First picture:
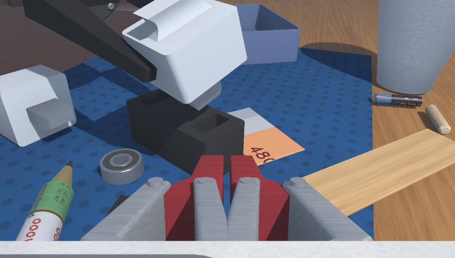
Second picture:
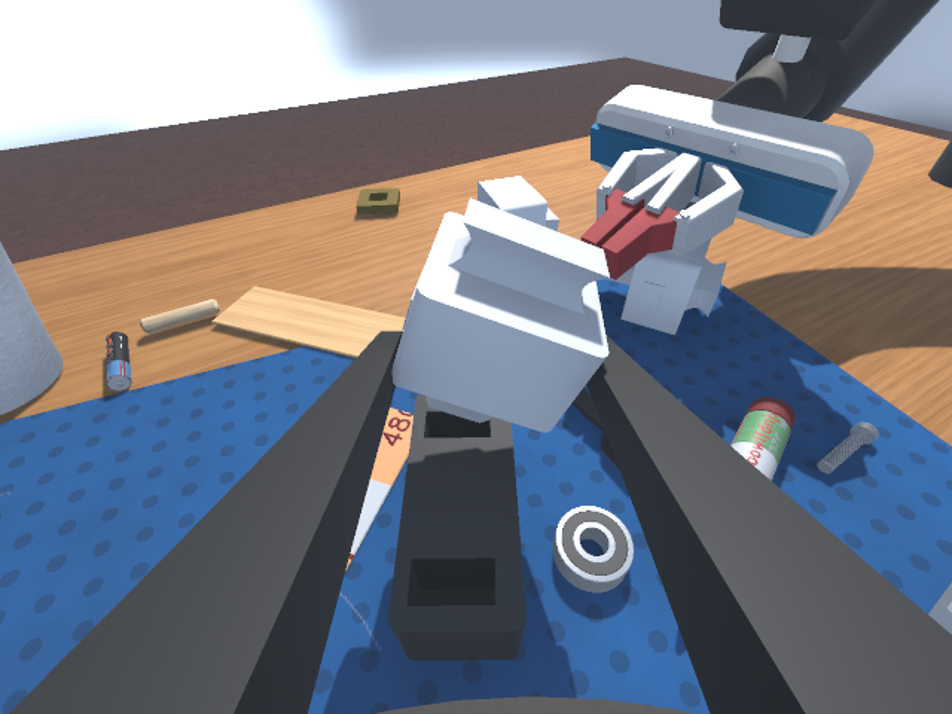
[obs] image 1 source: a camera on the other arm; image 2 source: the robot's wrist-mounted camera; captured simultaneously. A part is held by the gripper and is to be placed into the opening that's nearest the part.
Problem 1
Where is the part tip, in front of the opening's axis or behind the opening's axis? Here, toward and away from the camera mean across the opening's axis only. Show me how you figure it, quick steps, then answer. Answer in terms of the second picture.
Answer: The second picture: lower end at (456, 406), opening at (457, 423)
The first picture: lower end at (205, 99), opening at (210, 122)
Let g be the gap along the axis, d the offset away from the second picture's camera, and s the offset to the right in the second picture
s ≈ 0.1 mm
In the second picture it looks 6.6 mm out along the axis: 0.61 g + 0.79 d = 6.6
In the first picture it looks 15.6 mm out along the axis: 0.87 g - 0.31 d - 0.38 s = 15.6
Solving: g = 16.4 mm, d = -4.3 mm
So: in front
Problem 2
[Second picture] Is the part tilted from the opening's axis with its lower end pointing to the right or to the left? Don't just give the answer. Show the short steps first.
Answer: Lower end at (456, 406)
50 mm back along its center line: (506, 303)
If it were straight, that would be at (448, 296)
The difference has a component of 57.6 px to the right
At about 3.37 px/mm, that's 57.6 / 3.37 = 17.1 mm
Its rear end leans asin(17.1 / 50) = 20° that way, so its lower end points to the left
So: left
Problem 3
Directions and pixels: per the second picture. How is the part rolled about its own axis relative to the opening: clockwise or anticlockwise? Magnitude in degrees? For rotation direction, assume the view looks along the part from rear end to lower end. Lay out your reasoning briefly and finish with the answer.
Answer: Across its lower end, its midline runs from (431, 398) to (481, 413)
Matched to the opening, that would run from (431, 400) to (481, 411)
So it's rolled about 7° clockwise
So: clockwise, 7°
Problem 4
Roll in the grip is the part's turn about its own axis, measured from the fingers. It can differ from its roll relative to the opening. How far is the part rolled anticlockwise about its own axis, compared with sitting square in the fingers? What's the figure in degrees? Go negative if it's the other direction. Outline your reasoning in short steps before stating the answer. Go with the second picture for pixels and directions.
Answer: Across its lower end, its midline runs from (431, 398) to (481, 413)
Square in the fingers, that would run from (431, 400) to (481, 411)
So it's rolled about 7° clockwise
So: -7
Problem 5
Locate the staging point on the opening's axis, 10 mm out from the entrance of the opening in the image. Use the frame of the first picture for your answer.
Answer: (210, 109)
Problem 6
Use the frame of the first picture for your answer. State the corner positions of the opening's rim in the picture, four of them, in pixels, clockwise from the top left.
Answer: (190, 126), (216, 113), (230, 119), (204, 133)
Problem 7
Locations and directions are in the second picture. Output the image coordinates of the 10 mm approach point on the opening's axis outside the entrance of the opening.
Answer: (456, 408)
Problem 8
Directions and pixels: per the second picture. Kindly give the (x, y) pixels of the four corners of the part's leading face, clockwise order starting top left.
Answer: (433, 389), (482, 404), (479, 423), (429, 407)
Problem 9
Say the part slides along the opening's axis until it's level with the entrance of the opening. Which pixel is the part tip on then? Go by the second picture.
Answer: (458, 432)
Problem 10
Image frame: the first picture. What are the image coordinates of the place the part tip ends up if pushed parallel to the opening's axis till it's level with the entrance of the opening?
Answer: (206, 120)
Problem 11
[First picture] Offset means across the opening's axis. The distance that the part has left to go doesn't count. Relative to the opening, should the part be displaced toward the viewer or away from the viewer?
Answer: Toward the viewer
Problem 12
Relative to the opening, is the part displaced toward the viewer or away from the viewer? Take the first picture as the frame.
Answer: Away from the viewer
